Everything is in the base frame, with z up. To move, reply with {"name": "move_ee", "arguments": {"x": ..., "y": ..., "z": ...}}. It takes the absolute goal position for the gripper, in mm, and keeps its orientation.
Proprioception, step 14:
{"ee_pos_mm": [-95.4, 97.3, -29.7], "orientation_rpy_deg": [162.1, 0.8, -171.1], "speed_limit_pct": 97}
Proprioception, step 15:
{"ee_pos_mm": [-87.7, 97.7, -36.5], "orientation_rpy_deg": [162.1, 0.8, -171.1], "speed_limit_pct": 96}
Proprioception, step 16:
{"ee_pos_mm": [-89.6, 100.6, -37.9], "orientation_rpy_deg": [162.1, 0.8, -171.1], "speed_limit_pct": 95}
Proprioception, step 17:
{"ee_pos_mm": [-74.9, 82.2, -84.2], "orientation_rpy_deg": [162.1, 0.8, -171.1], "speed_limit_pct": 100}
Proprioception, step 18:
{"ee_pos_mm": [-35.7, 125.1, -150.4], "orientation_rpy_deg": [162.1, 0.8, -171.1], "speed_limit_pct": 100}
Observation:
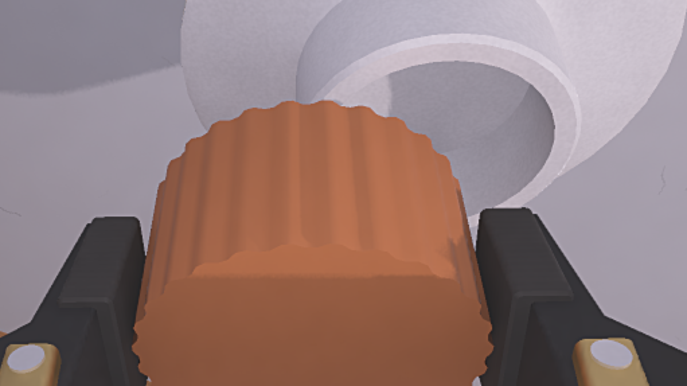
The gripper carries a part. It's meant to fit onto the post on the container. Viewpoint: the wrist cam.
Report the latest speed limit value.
100%
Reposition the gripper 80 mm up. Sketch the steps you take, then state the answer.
Now at [-35.7, 125.1, -150.4]
Move by [0.0, 0.0, 80.0]
x: -35.7 + 0.0 = -35.7
y: 125.1 + 0.0 = 125.1
z: -150.4 + 80.0 = -70.4
Answer: {"name": "move_ee", "arguments": {"x": -35.7, "y": 125.1, "z": -70.4}}
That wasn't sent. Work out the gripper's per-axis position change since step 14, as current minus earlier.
[59.7, 27.8, -120.7]
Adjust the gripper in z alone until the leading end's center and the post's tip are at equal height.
{"name": "move_ee", "arguments": {"x": -35.7, "y": 125.1, "z": -158.2}}
